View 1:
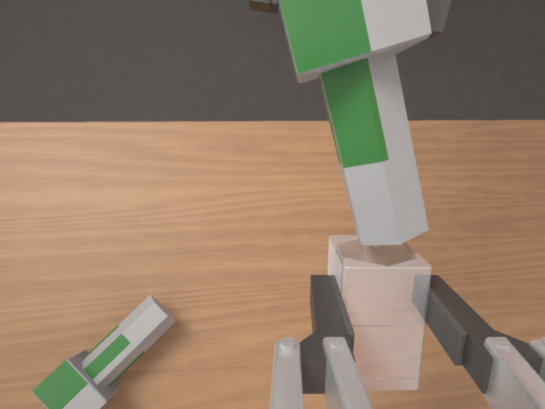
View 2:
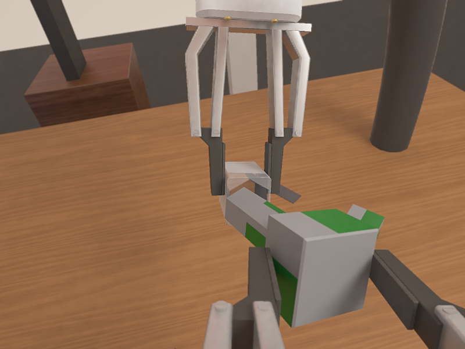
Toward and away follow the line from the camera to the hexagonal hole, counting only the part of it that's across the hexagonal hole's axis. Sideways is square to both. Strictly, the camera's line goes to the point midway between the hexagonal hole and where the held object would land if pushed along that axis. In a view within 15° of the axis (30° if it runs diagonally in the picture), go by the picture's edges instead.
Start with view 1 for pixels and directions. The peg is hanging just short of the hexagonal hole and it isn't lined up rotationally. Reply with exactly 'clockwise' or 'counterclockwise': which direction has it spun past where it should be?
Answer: clockwise

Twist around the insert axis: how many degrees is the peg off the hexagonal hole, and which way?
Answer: 3.6°, clockwise

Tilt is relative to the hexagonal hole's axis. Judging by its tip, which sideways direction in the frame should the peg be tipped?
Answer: Left

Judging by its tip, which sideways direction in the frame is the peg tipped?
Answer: Right

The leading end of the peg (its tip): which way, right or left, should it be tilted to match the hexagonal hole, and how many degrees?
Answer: Left, 15.0°

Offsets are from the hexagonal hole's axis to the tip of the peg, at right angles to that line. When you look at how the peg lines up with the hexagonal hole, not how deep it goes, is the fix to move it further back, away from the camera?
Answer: No

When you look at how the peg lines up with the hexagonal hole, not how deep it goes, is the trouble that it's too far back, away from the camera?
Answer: Yes

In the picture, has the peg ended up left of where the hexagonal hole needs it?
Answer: No

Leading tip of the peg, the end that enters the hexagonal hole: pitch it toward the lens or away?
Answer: Toward the lens

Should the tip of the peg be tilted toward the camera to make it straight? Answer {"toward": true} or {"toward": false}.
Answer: {"toward": true}

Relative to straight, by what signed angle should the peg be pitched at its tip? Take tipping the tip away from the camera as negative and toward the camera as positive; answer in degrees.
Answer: +5.3°
